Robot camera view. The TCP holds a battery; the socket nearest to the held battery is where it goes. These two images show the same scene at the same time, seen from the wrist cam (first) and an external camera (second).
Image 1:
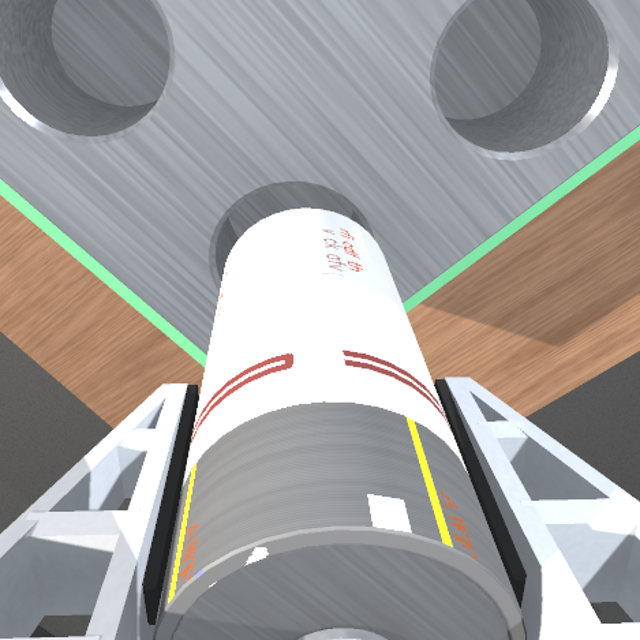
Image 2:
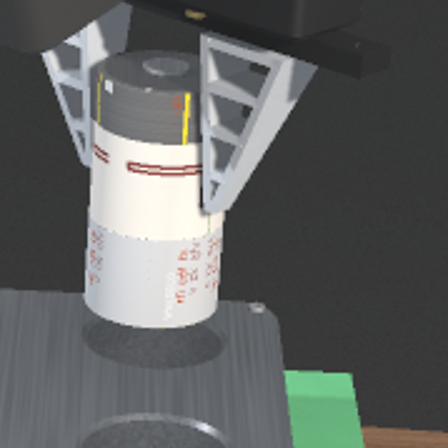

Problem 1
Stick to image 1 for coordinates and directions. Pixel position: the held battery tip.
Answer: (305, 282)

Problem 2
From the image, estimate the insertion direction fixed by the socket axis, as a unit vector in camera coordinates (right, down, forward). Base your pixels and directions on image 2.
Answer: [-0.09, 0.93, 0.35]

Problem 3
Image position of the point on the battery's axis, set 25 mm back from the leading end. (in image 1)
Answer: (313, 372)

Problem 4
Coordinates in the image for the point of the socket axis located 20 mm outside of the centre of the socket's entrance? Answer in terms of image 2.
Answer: (159, 263)

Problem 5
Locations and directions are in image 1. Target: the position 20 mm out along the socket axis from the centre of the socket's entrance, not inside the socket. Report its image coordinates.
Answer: (295, 316)

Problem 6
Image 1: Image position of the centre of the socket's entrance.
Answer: (292, 259)

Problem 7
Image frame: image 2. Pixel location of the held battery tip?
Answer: (150, 301)

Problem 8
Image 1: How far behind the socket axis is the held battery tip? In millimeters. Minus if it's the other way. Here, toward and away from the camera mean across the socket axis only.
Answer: 0.4

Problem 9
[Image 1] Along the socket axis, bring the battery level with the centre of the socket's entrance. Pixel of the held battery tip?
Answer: (303, 260)

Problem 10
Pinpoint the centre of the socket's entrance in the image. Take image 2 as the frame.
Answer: (154, 337)

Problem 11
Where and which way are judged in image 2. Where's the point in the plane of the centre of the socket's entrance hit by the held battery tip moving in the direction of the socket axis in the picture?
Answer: (148, 333)

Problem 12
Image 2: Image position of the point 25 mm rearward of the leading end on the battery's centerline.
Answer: (157, 208)
